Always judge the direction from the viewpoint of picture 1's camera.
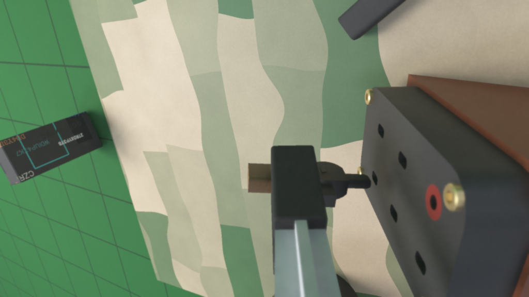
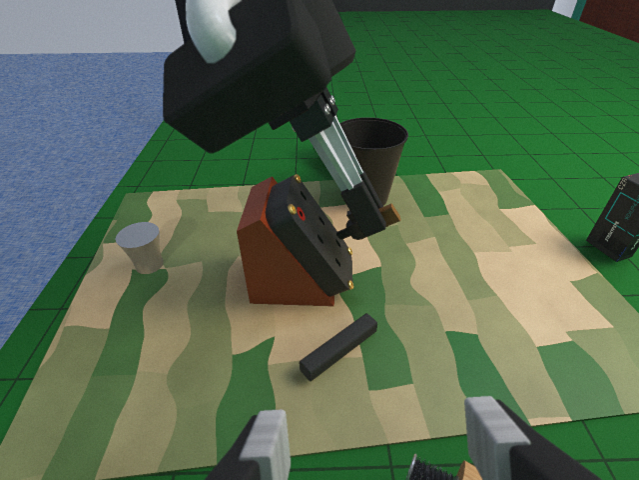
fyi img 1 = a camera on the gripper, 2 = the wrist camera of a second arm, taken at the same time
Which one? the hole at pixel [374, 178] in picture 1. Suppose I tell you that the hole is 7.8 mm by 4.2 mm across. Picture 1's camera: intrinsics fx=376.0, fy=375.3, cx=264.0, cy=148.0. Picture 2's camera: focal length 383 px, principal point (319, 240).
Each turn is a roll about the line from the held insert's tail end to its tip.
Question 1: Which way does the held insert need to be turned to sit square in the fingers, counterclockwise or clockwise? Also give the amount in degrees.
Clockwise, 11.9°

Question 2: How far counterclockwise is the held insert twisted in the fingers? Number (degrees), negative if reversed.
11.9
